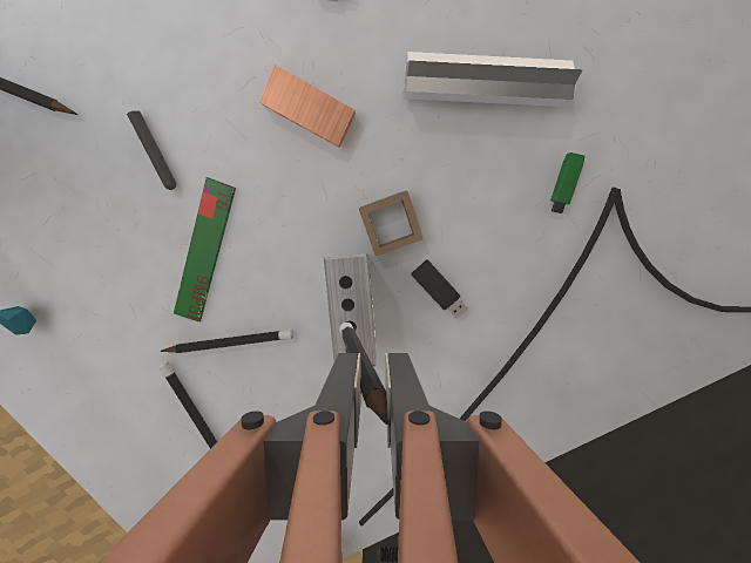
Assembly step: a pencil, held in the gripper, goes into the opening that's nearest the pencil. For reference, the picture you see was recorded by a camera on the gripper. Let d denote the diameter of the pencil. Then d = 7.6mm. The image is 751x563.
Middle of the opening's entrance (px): [350, 327]
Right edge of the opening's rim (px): [356, 327]
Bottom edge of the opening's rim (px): [350, 333]

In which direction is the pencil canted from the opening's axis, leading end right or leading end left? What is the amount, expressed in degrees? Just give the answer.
11° left

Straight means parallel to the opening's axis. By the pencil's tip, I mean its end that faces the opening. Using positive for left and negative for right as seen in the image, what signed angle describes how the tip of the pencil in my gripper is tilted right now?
11°
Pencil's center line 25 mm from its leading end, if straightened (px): [341, 339]

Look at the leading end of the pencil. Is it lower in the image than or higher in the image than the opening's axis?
Higher

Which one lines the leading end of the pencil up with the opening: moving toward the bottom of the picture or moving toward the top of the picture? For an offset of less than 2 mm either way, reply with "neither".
Down

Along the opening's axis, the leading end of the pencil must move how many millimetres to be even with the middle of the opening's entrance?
Can't tell exactly from nearly end-on: roughly 3 to 25 mm. A look from the side would settle it.

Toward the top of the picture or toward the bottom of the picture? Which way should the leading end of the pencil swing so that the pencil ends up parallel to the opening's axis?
Down

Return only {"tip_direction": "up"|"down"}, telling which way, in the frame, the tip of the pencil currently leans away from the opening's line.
{"tip_direction": "up"}
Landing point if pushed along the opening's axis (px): [348, 323]
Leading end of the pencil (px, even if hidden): [346, 328]
